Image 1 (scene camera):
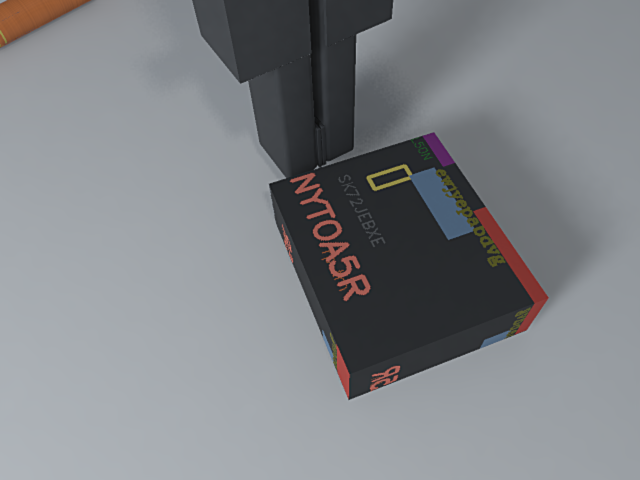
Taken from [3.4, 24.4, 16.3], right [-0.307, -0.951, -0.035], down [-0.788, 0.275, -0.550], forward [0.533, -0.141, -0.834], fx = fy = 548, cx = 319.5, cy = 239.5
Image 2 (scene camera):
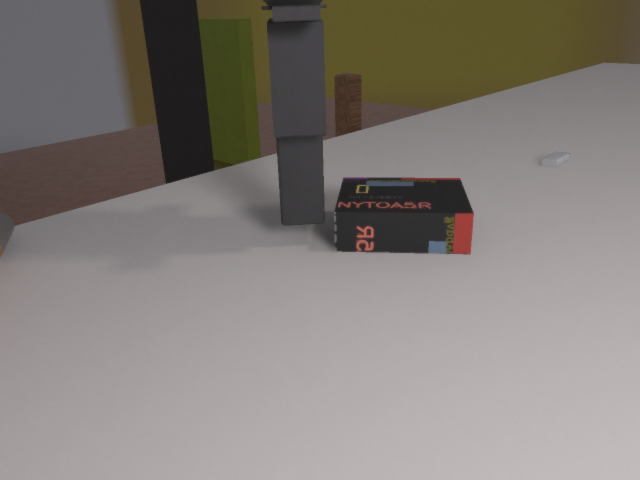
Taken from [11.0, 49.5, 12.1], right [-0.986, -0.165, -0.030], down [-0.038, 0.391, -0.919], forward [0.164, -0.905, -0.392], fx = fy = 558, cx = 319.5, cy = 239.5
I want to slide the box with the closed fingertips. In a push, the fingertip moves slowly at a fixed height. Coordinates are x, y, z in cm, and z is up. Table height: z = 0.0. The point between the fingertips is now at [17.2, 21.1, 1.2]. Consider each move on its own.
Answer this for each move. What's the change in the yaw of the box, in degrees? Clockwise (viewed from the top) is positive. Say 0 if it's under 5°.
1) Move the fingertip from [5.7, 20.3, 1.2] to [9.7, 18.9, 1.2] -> -13
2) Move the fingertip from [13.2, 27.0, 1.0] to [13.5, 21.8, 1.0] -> 16
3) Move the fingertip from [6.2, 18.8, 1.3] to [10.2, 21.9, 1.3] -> 20
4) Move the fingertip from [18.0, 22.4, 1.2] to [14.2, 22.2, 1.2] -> -15
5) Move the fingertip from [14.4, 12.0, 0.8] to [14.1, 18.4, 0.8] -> -25
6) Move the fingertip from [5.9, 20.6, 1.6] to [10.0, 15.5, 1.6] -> -28
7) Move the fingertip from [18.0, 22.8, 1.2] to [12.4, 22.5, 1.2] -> -29
